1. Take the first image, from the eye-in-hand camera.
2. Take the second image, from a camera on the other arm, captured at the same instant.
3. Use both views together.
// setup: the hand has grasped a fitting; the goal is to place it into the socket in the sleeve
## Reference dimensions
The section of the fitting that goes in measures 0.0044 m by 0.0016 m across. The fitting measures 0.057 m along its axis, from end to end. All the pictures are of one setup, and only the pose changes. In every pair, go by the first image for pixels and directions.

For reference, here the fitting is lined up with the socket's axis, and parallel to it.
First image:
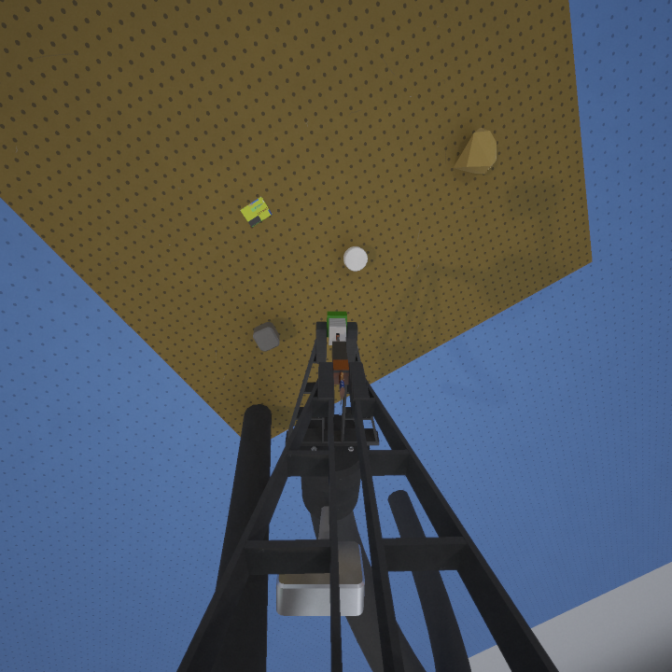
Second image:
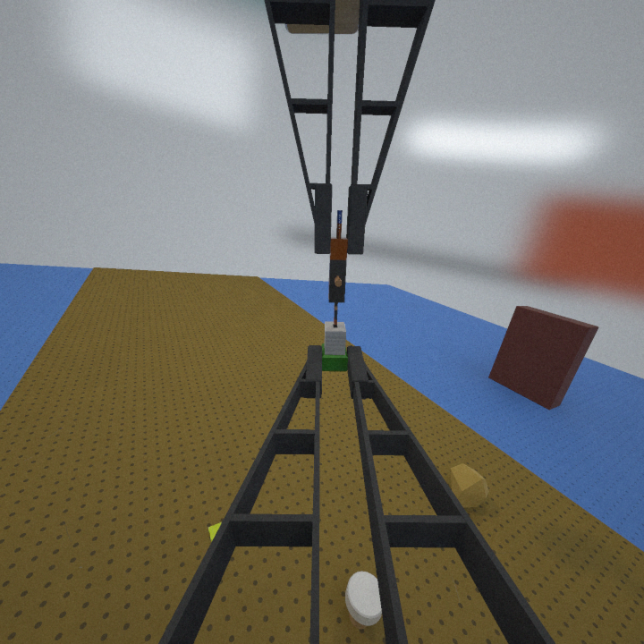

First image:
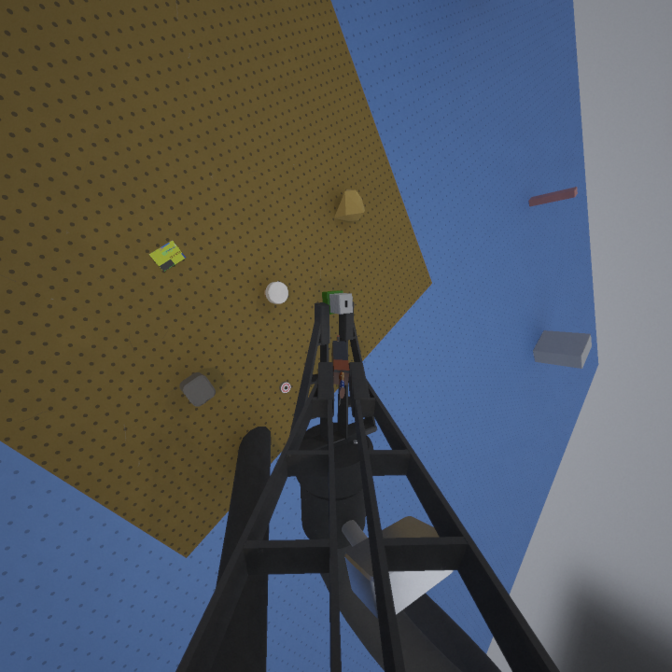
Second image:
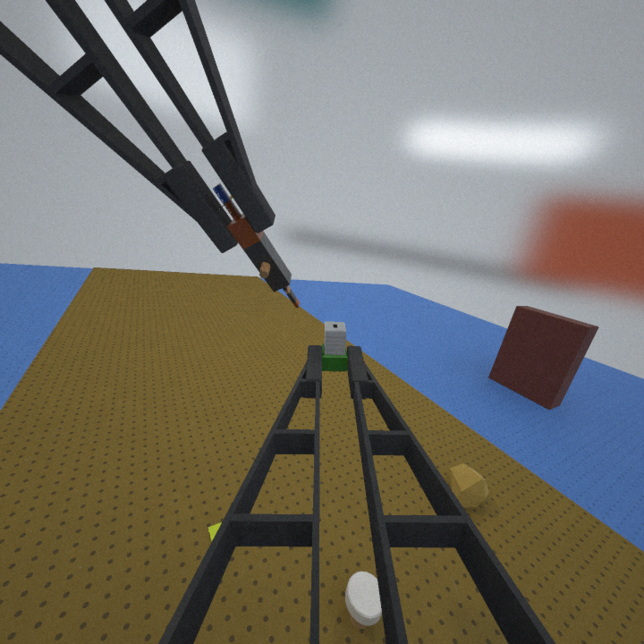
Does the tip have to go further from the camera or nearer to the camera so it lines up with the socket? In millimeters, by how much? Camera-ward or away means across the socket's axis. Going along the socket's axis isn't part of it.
further, 12 mm

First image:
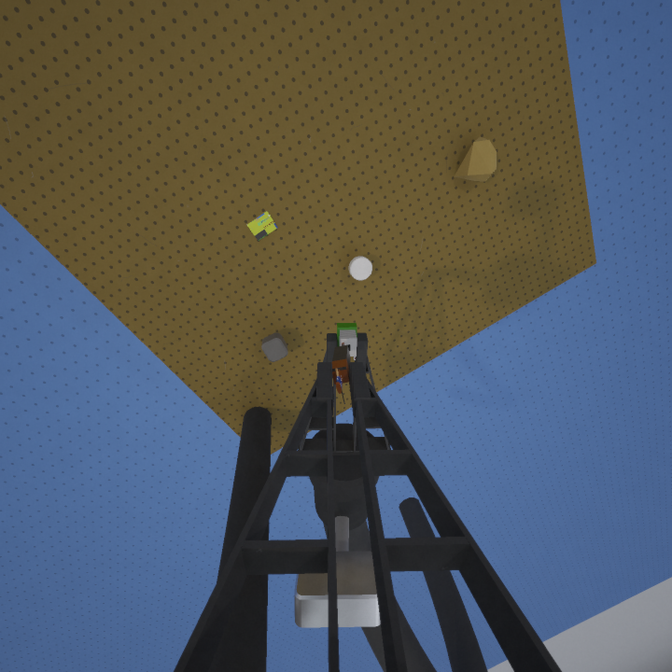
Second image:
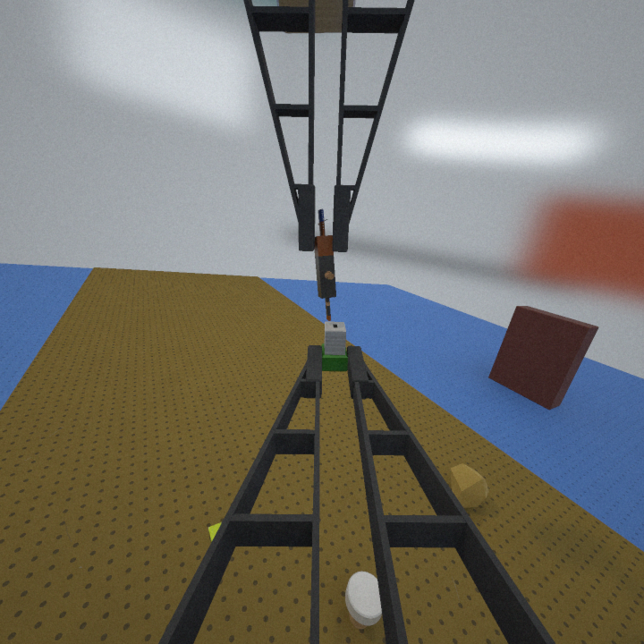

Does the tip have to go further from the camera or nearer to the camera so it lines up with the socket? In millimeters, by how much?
further, 4 mm
